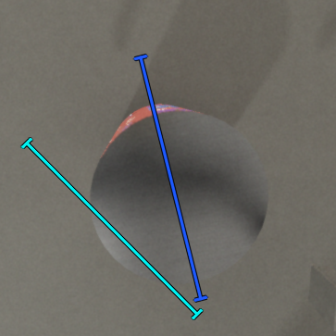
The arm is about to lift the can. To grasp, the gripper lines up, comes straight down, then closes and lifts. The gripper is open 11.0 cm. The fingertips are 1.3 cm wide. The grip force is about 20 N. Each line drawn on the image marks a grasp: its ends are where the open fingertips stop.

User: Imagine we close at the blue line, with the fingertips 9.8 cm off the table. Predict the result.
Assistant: It's held firmly, and lifts cleanly.
